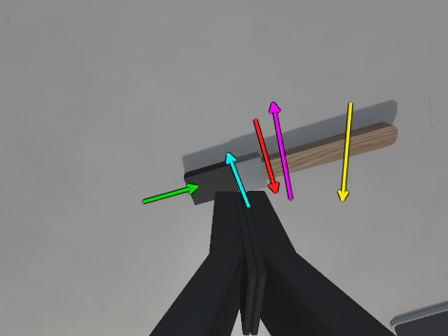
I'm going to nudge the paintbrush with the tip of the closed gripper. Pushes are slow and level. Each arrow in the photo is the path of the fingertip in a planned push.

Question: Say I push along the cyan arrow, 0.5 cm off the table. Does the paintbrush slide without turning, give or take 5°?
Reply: No
